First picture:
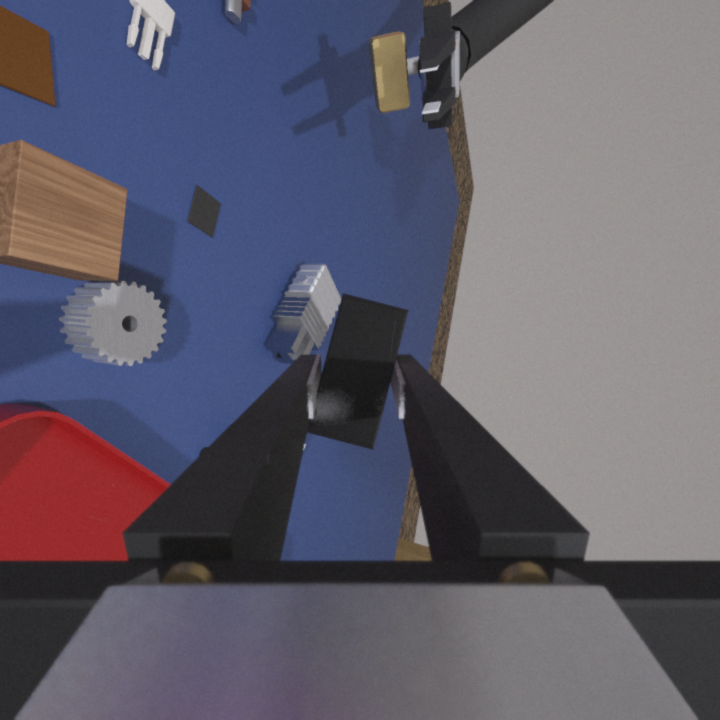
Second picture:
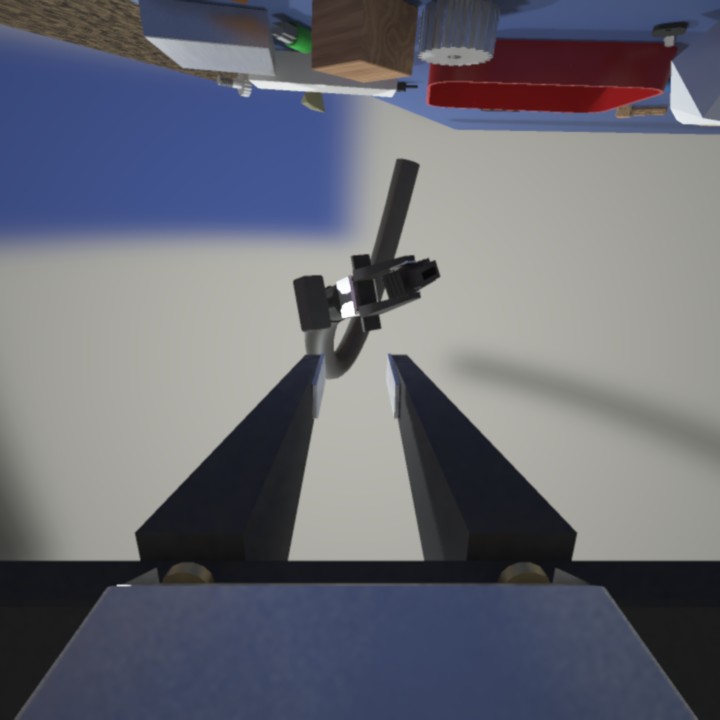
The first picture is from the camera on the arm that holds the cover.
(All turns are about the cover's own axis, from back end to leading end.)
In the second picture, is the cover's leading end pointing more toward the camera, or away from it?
Toward

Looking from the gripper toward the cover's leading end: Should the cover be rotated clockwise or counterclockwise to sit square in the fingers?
Counterclockwise

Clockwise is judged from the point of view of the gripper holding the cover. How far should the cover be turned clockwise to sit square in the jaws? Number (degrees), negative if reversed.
-15
